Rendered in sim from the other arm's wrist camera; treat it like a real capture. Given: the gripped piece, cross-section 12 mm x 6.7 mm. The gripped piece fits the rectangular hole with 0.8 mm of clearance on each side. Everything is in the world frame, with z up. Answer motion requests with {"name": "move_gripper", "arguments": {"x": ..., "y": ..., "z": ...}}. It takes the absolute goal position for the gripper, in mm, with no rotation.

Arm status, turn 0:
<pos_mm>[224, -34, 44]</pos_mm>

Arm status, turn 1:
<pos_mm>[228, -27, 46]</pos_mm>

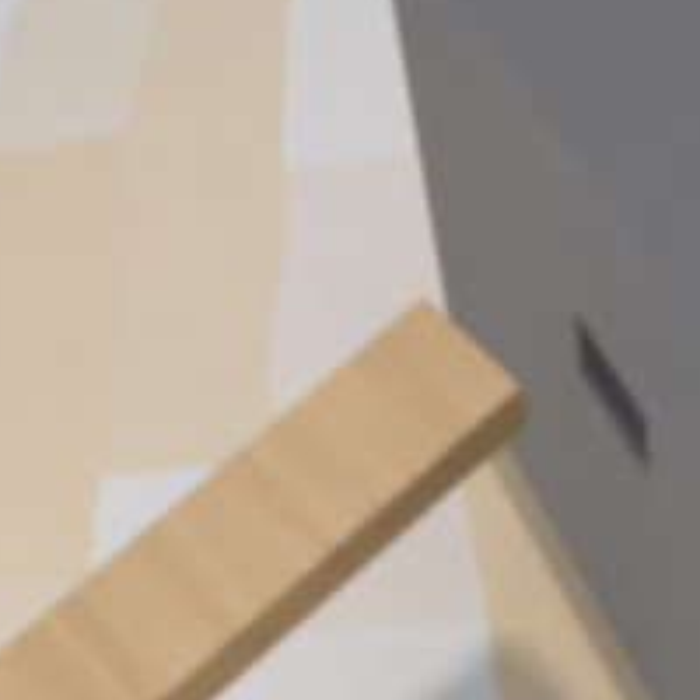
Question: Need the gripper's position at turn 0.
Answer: [224, -34, 44]

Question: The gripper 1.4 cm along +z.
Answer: {"name": "move_gripper", "arguments": {"x": 228, "y": -27, "z": 60}}
